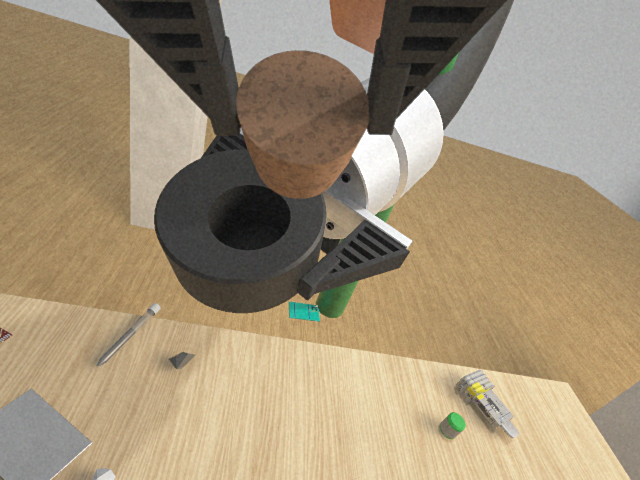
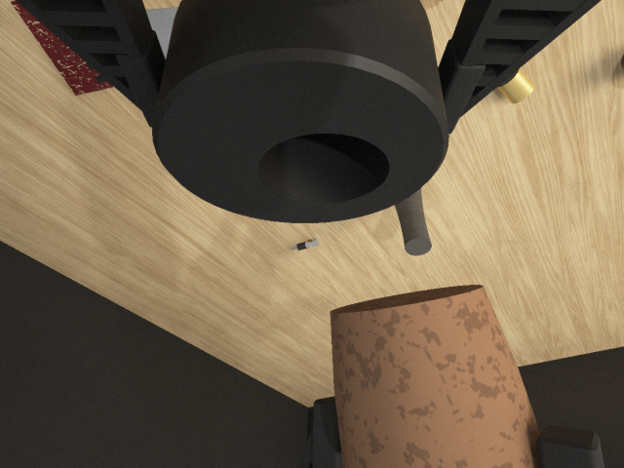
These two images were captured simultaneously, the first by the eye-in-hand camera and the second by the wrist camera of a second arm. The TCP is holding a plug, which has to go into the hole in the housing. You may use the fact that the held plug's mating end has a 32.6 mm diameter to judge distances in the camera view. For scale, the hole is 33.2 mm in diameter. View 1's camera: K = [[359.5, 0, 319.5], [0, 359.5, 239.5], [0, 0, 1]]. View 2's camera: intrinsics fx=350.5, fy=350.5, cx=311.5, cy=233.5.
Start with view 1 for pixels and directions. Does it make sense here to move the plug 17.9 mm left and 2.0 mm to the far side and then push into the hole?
No. Swing the plug's tail end 17° to the far side, pivoting on its leading end. Then make that move, and slide it straight in.
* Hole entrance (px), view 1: (249, 215)
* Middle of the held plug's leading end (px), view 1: (298, 158)
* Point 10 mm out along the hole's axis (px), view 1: (248, 200)
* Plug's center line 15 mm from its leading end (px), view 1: (301, 133)
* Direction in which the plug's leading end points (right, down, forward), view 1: [-0.11, 0.28, 0.95]
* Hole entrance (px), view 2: (323, 174)
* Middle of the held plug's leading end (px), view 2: (402, 298)
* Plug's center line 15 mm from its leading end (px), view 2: (420, 378)
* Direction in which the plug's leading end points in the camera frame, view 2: [-0.18, -0.97, 0.15]
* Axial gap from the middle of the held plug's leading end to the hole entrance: 33.9 mm
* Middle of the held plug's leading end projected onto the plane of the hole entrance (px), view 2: (389, 150)
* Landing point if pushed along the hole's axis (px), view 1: (294, 219)
